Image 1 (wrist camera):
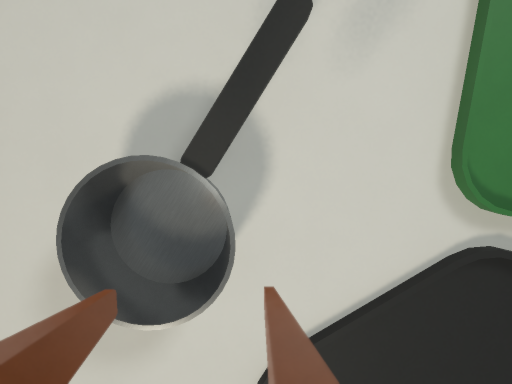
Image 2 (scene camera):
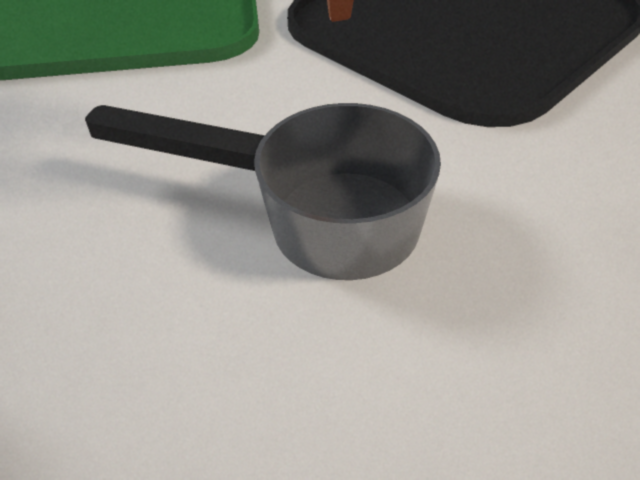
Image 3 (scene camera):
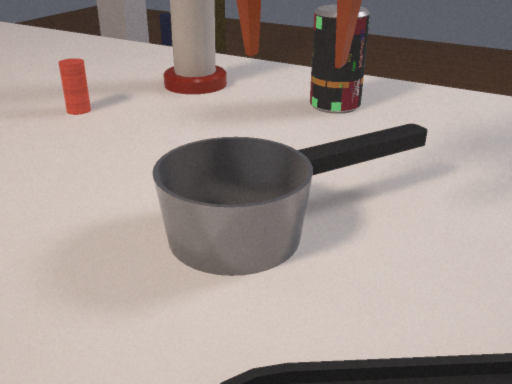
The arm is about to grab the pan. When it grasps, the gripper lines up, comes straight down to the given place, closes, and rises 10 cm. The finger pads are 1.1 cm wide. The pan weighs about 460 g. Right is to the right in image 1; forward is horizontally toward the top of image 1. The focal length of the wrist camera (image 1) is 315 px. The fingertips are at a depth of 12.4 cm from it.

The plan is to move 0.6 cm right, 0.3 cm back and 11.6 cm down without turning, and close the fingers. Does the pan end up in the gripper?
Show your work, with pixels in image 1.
Open fingertips: (191, 237) and (267, 236)
Their height above the table: 3.1 cm
Way in: clear.
The fingers overlap it by 3.0 cm from their tips.
Width at the pads: 0.8 cm
Once gripped, the pads press on it about 10° from head-on.
Weight: about 460 g
Center of mass: (168, 222), 5.2 cm horizontally from the middle of where it's gripped
The pads can hold that.
Answer: Yes
